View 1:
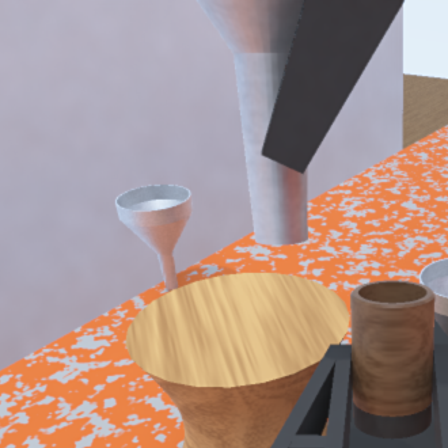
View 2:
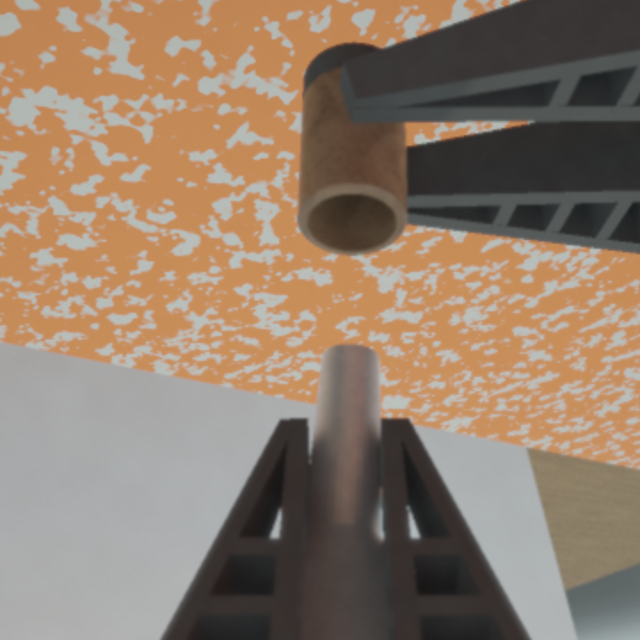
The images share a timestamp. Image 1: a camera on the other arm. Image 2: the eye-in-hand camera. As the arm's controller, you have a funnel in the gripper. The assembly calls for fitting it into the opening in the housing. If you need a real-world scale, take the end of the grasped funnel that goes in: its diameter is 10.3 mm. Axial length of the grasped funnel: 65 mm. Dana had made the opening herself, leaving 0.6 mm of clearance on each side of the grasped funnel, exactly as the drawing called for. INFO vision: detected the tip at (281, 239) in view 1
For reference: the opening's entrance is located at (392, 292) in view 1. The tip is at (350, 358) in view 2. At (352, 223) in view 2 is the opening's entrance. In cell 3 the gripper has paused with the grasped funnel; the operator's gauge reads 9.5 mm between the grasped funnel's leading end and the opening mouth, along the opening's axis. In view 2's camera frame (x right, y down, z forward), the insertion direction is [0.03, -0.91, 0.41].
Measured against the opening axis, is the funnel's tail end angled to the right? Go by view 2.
No
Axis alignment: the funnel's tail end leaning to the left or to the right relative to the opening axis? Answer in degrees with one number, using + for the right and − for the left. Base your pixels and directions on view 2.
-2
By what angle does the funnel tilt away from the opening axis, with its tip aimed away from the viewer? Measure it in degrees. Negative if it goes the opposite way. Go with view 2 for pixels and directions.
0
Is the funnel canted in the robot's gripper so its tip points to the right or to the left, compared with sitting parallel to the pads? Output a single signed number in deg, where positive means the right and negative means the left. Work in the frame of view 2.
+3
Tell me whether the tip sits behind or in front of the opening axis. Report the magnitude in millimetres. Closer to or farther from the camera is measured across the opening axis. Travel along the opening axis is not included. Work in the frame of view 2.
Behind, 17.7 mm
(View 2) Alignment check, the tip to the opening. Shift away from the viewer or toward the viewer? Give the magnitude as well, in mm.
Toward, 17.7 mm
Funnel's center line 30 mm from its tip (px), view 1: (268, 28)
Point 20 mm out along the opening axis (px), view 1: (392, 168)
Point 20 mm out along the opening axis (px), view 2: (350, 359)
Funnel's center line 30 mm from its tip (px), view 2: (340, 562)
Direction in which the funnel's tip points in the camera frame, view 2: [0.06, -0.91, 0.41]
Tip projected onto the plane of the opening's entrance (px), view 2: (351, 302)
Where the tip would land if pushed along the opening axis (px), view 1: (285, 297)
